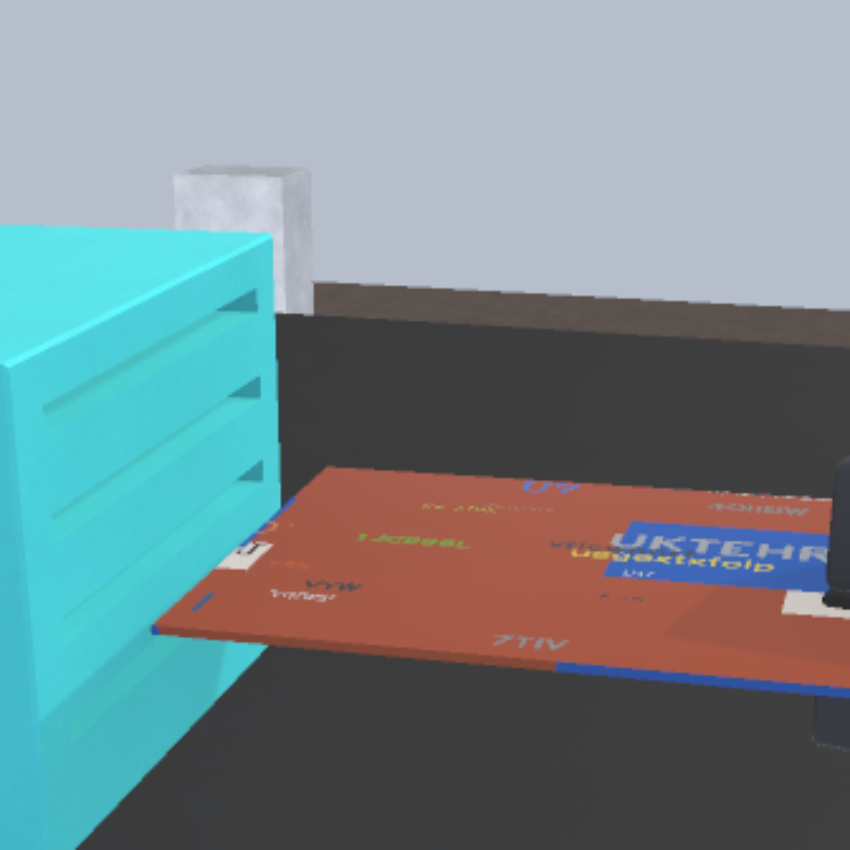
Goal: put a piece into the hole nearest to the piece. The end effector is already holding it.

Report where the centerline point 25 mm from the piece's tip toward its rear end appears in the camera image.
(485, 558)
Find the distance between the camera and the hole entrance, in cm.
20.3 cm
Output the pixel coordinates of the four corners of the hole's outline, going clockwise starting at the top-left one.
(60, 618), (262, 458), (263, 482), (62, 647)
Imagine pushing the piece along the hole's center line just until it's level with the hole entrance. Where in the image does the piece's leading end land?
(174, 534)
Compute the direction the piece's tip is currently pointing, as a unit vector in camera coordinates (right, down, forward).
[-0.96, -0.10, 0.28]
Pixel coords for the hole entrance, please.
(174, 542)
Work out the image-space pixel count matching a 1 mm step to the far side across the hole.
3.5
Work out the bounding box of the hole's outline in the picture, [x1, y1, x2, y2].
[60, 458, 263, 647]
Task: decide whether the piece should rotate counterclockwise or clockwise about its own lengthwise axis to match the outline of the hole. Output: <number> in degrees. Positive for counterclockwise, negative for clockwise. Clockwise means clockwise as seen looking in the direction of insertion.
0
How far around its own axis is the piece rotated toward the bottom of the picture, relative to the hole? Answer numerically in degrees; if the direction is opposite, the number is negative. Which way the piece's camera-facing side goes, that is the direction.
0
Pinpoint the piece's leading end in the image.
(248, 540)
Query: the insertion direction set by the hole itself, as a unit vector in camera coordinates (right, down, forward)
[-0.95, -0.10, 0.28]
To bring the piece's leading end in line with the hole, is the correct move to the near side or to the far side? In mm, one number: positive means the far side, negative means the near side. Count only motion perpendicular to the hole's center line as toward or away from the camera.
0
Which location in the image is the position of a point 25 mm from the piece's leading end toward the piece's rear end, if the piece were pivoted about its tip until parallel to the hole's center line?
(484, 559)
